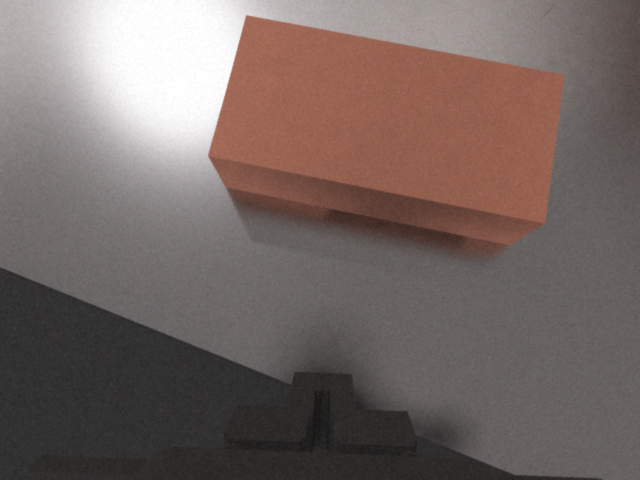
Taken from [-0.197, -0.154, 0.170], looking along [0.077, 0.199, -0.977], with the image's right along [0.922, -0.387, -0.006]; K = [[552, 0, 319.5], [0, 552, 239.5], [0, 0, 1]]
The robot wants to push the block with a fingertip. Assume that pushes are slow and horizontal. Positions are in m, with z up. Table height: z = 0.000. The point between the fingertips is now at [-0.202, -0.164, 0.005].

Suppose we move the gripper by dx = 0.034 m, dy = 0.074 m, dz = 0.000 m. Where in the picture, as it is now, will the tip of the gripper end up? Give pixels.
[329, 136]

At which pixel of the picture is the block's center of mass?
[383, 134]

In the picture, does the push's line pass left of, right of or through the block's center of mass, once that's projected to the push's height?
Left of it

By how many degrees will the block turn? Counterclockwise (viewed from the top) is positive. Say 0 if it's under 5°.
-28

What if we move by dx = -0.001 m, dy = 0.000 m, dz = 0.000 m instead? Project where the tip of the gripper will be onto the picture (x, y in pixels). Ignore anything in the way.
[317, 400]
